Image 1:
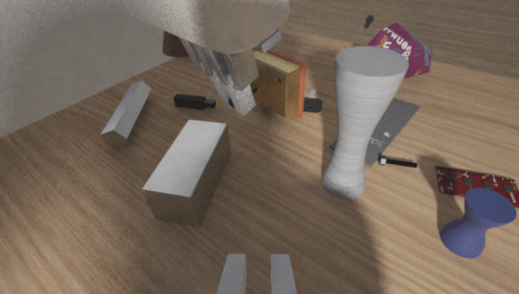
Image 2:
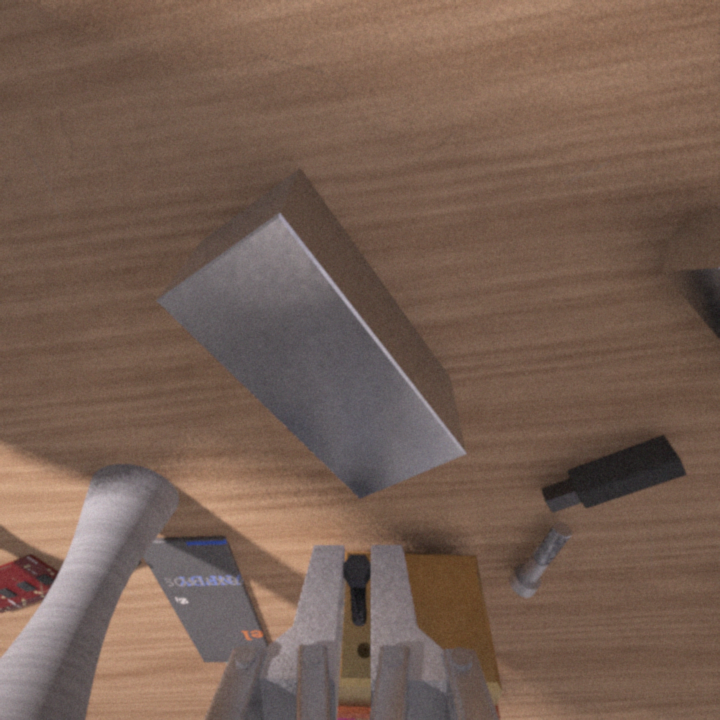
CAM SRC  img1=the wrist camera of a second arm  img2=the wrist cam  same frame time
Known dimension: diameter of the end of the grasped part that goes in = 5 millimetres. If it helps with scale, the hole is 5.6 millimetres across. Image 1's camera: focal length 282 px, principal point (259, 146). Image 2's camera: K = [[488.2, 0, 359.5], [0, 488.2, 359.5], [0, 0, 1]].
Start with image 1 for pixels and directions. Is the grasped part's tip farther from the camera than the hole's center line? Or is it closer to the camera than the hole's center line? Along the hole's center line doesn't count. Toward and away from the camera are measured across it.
Closer
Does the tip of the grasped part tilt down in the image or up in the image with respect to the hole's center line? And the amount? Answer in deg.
Up, 1°
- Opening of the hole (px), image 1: (279, 80)
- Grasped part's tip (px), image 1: (256, 89)
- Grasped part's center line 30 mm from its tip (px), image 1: (231, 103)
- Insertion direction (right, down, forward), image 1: [0.74, -0.47, 0.48]
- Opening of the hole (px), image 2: (364, 650)
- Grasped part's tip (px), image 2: (359, 619)
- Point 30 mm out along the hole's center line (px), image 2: (366, 607)
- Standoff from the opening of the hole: 31.2 mm
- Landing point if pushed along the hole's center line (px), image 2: (357, 663)
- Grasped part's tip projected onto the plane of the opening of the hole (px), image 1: (281, 77)
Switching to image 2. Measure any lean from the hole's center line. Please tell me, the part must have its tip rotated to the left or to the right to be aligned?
To the left.
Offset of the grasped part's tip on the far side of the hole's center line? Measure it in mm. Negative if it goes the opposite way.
-4.6
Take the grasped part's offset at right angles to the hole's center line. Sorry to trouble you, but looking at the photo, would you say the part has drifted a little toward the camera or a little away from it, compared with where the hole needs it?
toward
